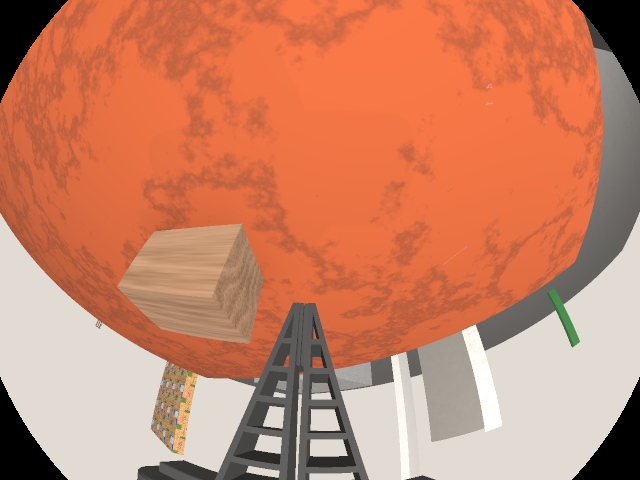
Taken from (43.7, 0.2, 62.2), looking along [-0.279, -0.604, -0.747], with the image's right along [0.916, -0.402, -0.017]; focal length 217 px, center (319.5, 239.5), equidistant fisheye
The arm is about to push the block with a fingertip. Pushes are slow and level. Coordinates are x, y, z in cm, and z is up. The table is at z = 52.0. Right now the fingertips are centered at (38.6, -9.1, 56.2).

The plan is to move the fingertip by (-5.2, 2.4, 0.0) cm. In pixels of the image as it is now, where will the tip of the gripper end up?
(211, 302)

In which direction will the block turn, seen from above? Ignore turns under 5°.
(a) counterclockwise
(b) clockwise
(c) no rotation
c

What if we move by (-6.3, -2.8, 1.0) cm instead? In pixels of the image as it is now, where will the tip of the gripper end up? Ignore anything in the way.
(247, 349)

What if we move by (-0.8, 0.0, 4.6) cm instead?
(285, 392)

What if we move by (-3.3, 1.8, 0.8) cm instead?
(236, 315)

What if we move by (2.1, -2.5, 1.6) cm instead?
(356, 346)
